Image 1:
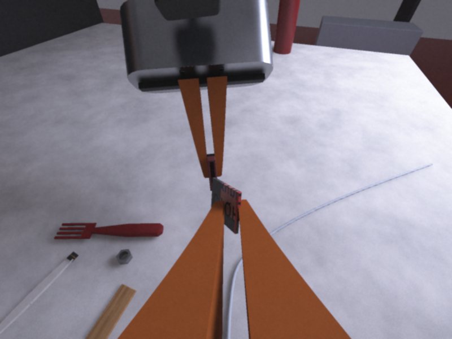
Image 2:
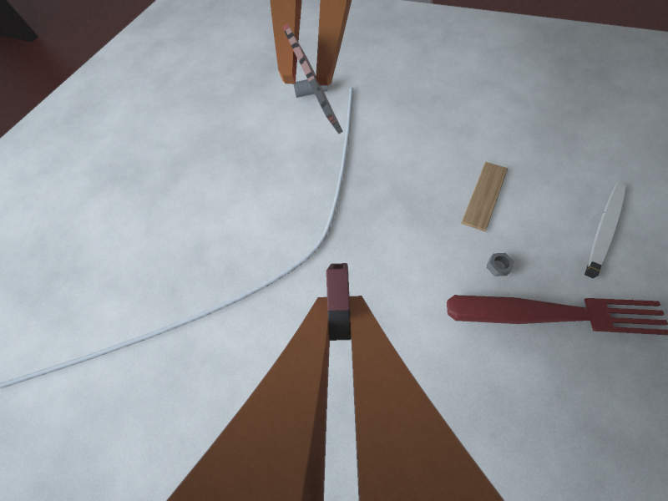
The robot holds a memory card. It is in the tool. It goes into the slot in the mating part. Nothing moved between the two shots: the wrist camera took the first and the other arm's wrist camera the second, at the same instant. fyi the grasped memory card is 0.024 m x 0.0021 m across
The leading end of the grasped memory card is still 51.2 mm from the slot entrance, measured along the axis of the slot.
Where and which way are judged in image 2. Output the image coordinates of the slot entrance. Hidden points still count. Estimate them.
[338, 265]

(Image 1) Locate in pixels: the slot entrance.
[212, 175]

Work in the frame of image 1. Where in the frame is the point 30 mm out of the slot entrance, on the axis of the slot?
[214, 188]

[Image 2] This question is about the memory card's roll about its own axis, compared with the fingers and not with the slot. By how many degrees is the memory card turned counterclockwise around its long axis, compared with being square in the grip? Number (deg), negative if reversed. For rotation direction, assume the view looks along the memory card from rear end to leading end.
-9

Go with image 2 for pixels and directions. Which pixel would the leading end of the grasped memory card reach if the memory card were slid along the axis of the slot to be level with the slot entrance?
[341, 266]

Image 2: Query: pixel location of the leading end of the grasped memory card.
[335, 125]

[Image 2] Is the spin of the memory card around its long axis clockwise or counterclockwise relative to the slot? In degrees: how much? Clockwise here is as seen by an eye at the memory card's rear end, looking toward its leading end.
Clockwise, 10°

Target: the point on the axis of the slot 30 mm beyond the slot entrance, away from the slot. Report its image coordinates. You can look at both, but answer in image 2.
[334, 186]

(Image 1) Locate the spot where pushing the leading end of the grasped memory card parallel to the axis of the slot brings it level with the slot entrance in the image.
[210, 171]

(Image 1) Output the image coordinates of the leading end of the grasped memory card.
[212, 194]

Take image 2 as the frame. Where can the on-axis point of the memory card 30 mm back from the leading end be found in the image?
[298, 49]

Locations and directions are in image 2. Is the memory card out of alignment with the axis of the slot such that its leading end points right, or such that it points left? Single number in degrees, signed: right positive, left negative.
24

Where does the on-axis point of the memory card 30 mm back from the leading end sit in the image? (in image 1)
[236, 212]

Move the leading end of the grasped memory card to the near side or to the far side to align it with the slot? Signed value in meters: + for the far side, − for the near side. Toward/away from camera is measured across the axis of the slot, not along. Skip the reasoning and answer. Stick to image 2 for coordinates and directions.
0.005

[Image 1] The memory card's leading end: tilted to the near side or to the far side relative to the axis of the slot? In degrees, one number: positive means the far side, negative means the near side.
1
